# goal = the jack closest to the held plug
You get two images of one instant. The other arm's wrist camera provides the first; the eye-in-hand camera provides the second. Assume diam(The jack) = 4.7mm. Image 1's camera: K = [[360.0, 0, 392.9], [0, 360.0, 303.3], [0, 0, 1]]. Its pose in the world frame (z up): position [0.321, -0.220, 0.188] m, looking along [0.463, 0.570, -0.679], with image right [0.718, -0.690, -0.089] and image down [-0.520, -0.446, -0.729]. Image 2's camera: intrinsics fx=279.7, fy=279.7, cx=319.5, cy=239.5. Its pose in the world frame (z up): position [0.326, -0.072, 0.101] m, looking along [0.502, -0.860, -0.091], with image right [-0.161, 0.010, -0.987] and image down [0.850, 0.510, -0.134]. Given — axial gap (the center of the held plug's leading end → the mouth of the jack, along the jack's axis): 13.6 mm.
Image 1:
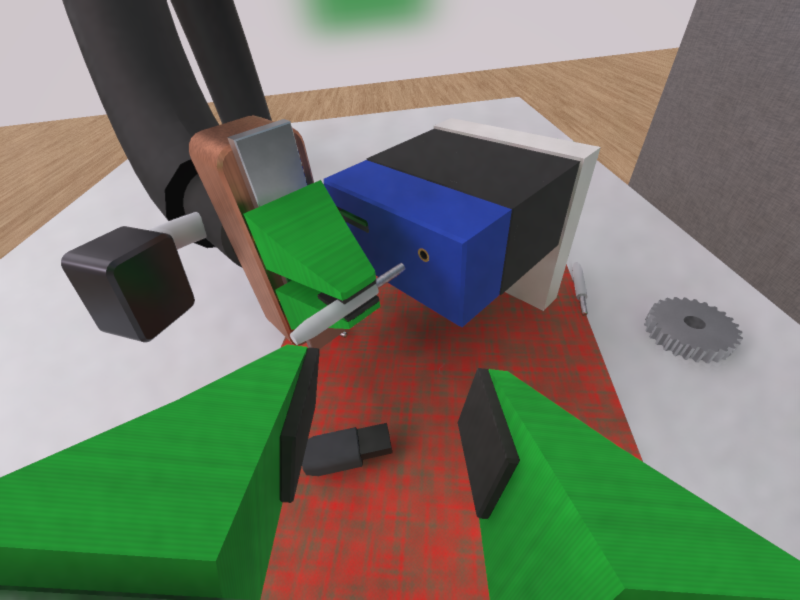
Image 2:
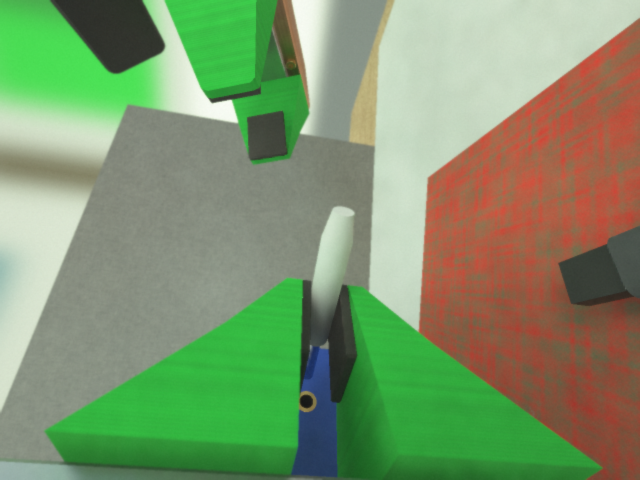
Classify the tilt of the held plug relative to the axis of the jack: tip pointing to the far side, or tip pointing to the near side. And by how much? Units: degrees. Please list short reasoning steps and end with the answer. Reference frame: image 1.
If it were straight, the held plug would be seen about 58° from end-on
It's seen about 58° from end-on
Its tail end leans 58 - 58 = 0°
=> 0 deg
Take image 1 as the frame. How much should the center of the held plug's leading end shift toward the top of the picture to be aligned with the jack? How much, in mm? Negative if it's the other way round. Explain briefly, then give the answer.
Tip at (403, 266), jack at (423, 255)
Gap along the axis ≈ 13.6 mm
Pushed straight in, it lands at (424, 252)
Its miss has a component of 2.0 px toward the top of the picture
Scale that way ≈ 2.19 px/mm
Offset = 2.0 / 2.19 = 0.9 mm
=> -0.9
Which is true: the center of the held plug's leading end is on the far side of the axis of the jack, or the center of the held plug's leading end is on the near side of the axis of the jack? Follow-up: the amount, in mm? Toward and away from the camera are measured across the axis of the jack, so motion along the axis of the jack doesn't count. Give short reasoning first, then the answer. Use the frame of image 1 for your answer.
Image 1: tip at (403, 266), jack at (423, 255)
Image 2: tip at (306, 374), jack at (306, 401)
Let g be the gap along the axis, d the offset away from image 1's camera, and s the offset downward in image 1
s ≈ -0.9 mm
In image 1 it looks 10.1 mm out along the axis: 0.81 g + 0.59 d = 10.1
In image 2 it looks -1.9 mm across the axis (right is positive): 0.84 d + 0.54 s = -1.9
Solving: g = 13.7 mm, d = -1.7 mm
=> Near side, 1.7 mm
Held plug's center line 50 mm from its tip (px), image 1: (309, 329)
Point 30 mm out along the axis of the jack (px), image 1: (375, 287)
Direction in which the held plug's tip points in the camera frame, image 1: [0.72, -0.52, 0.46]
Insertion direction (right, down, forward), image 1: [0.72, -0.52, 0.46]
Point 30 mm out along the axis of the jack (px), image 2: (320, 341)
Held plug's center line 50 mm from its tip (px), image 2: (337, 238)
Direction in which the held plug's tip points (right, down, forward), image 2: [-0.16, 0.85, 0.50]
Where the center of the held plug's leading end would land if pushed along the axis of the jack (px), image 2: (301, 399)
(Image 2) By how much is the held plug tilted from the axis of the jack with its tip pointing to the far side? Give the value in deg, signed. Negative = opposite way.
0
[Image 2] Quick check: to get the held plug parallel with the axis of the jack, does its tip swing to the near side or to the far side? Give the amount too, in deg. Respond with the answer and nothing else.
0 deg
